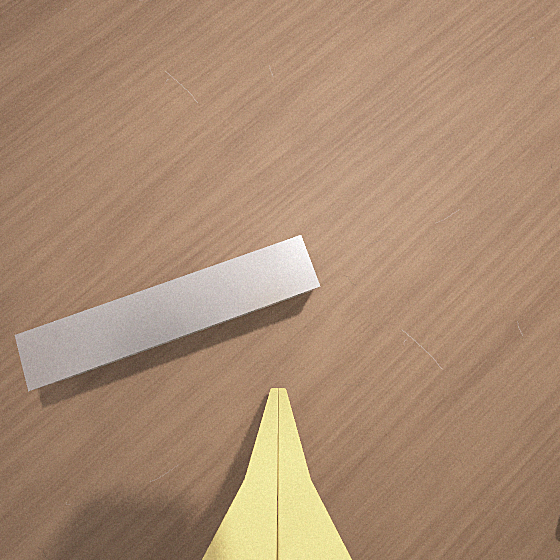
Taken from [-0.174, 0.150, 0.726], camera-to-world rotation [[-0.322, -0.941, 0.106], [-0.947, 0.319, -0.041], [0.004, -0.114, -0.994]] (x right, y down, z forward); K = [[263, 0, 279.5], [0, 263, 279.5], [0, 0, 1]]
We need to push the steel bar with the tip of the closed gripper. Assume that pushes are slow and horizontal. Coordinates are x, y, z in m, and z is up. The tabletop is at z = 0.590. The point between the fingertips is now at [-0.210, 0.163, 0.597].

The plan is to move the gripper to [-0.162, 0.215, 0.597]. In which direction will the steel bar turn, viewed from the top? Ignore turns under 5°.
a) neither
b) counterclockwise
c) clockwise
c
